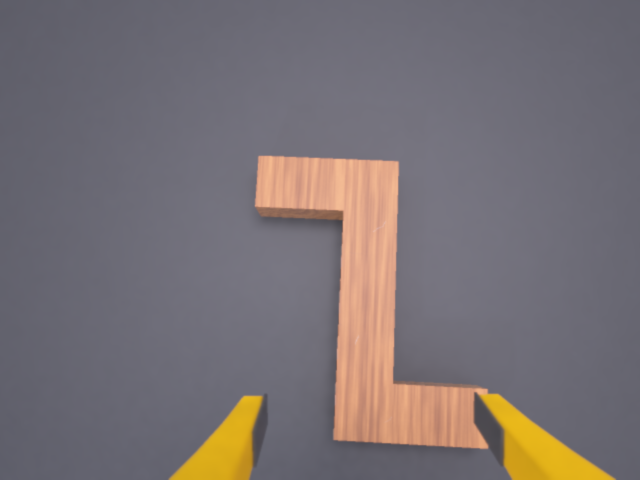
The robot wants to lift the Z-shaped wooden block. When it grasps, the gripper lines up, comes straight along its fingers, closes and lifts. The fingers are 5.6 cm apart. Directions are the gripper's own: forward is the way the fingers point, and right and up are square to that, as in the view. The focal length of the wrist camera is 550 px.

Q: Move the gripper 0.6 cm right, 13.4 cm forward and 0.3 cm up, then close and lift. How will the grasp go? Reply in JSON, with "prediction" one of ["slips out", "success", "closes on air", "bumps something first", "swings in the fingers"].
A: {"prediction": "success"}

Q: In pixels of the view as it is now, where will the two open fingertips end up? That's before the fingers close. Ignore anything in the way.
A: (308, 300) and (417, 299)

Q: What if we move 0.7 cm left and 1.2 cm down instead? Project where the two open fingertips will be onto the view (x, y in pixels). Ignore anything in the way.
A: (244, 450) and (448, 449)

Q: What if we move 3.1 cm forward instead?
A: (278, 372) and (449, 370)

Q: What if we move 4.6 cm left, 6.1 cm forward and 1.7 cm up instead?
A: (166, 304) and (312, 302)
